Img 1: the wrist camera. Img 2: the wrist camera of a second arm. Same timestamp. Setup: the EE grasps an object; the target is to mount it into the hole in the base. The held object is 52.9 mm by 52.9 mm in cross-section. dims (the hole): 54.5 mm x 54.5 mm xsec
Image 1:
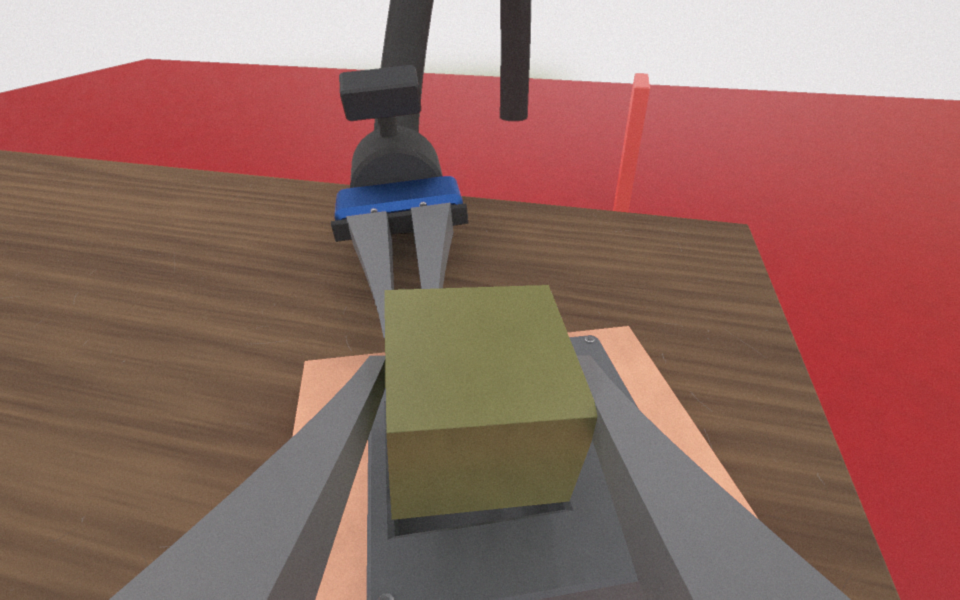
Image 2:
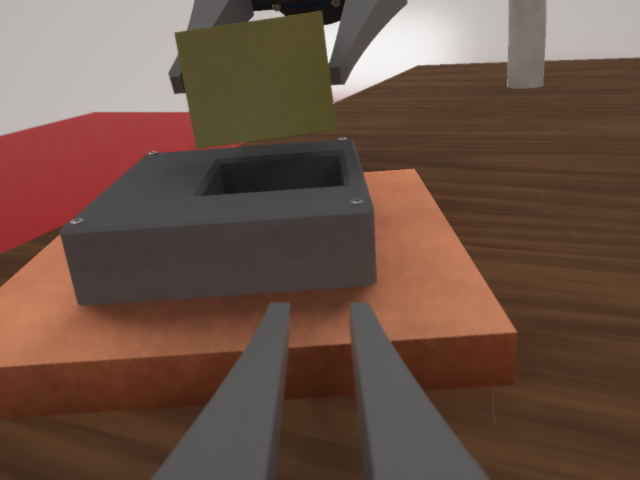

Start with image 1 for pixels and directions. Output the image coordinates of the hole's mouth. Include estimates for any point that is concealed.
(468, 450)

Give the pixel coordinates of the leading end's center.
(470, 434)

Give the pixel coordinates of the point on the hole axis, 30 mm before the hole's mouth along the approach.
(467, 388)

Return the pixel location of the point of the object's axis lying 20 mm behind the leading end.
(475, 395)

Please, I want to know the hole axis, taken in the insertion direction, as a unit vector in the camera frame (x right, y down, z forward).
[0.00, 0.82, 0.57]

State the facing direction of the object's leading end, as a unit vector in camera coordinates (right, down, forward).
[-0.08, 0.76, 0.64]

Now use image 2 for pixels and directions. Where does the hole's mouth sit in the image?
(275, 170)

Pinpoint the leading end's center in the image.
(273, 133)

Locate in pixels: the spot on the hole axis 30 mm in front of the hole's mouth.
(268, 96)

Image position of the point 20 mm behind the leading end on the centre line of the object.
(265, 83)

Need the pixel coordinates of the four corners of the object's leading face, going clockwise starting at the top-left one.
(196, 149), (221, 135), (335, 120), (337, 130)

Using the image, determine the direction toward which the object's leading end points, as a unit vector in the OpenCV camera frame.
[0.13, 0.96, 0.26]

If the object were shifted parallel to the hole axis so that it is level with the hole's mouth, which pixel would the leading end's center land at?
(276, 167)

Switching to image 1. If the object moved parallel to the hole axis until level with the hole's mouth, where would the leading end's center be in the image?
(471, 462)

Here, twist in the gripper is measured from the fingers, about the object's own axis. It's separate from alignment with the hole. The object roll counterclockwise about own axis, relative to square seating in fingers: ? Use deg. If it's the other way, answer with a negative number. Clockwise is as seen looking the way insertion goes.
9

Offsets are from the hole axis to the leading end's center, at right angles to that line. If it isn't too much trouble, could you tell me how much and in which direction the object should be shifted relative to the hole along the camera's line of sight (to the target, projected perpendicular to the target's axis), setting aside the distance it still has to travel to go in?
5.6 mm away from the camera

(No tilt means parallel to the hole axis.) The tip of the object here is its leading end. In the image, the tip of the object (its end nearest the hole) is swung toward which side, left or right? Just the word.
left

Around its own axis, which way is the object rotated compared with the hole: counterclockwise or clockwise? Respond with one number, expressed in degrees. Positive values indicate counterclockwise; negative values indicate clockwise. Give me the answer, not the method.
-1

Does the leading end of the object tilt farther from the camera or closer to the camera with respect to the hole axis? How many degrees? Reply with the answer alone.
6° farther

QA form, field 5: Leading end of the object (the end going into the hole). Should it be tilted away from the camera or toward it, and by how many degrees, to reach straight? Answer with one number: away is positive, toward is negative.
-6°

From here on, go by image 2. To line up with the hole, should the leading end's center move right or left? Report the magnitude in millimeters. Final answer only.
0.4 mm left
